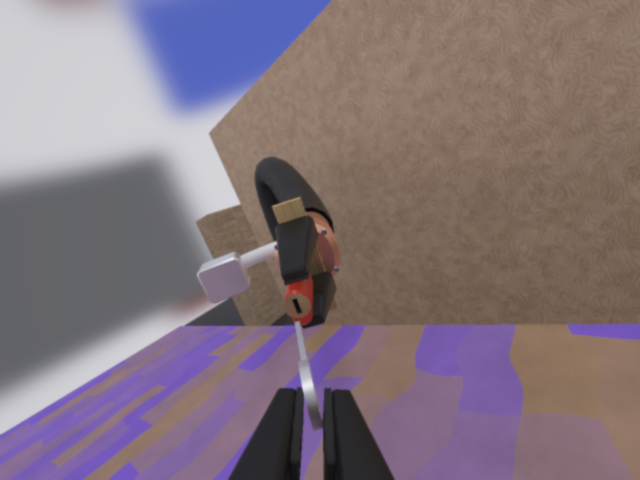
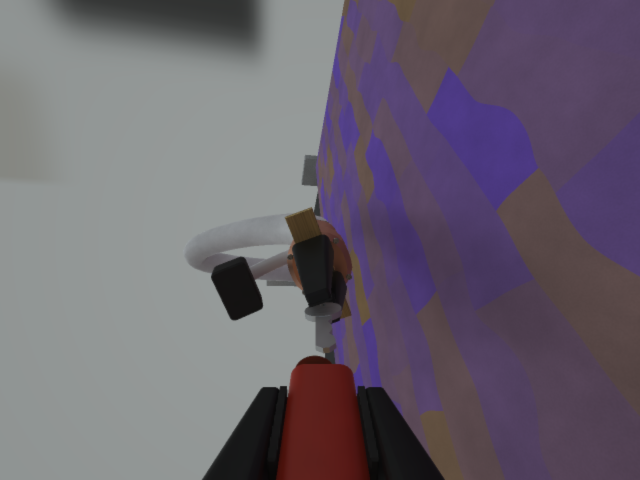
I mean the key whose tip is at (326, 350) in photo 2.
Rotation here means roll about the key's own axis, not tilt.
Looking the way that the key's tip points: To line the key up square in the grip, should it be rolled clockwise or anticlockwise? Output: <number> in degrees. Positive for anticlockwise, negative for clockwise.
-14
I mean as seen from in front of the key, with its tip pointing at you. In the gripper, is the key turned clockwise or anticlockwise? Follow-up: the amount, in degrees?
Clockwise, 14 degrees
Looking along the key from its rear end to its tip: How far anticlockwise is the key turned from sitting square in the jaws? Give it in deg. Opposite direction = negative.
14
